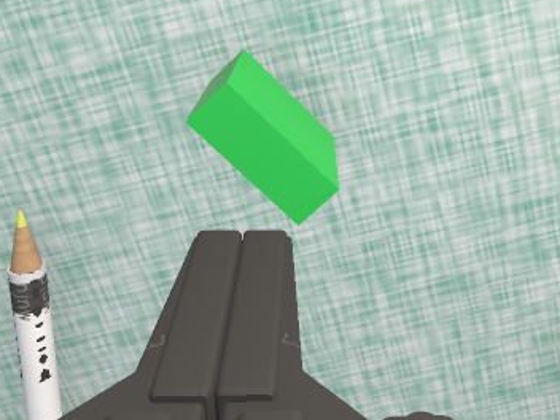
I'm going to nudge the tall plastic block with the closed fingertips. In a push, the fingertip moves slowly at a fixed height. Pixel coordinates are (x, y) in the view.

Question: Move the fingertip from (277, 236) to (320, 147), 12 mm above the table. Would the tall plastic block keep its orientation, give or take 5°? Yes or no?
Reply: No
